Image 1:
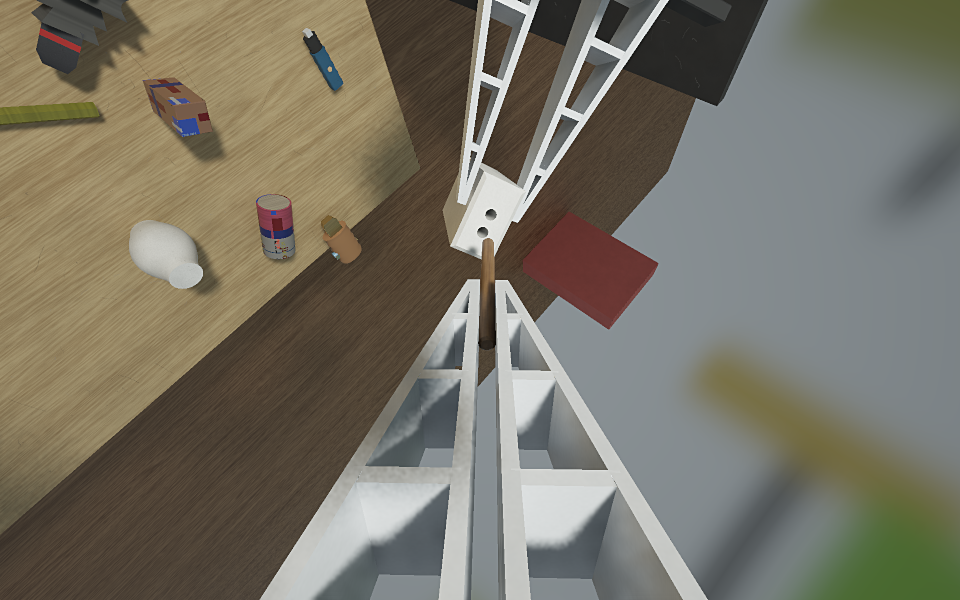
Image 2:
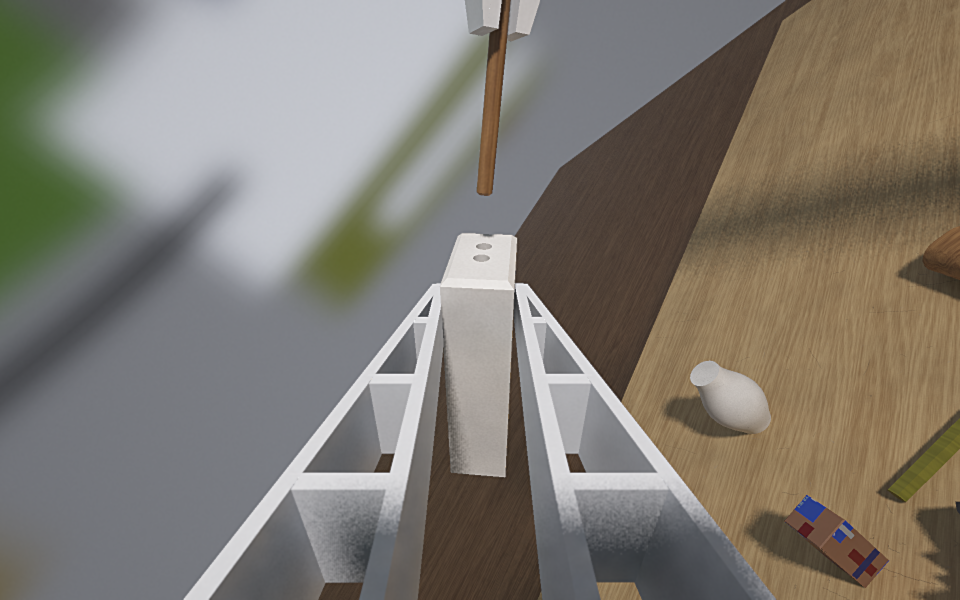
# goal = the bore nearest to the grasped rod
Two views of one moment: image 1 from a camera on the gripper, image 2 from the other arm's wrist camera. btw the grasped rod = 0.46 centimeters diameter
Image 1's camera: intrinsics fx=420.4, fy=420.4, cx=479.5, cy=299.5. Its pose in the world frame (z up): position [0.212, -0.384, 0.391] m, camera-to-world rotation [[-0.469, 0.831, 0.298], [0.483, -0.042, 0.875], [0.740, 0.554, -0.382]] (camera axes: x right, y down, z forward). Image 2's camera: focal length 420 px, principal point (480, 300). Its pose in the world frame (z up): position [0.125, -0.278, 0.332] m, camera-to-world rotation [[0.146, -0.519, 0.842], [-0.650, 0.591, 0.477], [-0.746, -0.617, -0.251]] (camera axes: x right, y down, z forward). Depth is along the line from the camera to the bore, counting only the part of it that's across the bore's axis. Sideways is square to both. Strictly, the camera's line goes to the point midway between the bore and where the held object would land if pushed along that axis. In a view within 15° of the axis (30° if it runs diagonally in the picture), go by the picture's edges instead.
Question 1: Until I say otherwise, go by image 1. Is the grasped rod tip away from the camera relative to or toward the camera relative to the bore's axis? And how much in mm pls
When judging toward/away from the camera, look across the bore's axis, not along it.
0.0 mm
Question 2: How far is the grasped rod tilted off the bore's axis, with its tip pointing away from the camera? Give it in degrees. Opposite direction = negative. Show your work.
Tip at (488, 242)
50 mm back along its center line: (487, 313)
If it were straight, that would be at (513, 291)
The difference has a component of 9.1 px away from the camera
At about 3.2 px/mm, that's 9.1 / 3.2 = 2.8 mm
Its back end leans asin(2.8 / 50) = 3° that way, so its tip points toward the camera
So: -3
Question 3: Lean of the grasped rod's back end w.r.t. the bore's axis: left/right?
Left
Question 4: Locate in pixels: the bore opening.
(482, 232)
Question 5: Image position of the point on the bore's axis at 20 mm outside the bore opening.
(489, 245)
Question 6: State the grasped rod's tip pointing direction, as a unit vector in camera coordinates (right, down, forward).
[0.02, -0.52, 0.85]
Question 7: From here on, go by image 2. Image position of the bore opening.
(483, 246)
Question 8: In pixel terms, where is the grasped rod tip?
(484, 195)
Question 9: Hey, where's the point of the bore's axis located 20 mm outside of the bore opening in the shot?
(484, 180)
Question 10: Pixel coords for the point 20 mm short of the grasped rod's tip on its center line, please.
(490, 118)
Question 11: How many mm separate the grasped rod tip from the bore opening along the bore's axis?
15.9 mm
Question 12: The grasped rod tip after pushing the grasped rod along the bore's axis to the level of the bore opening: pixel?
(483, 246)
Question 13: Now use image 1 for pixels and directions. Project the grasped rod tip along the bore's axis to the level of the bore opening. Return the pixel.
(482, 232)
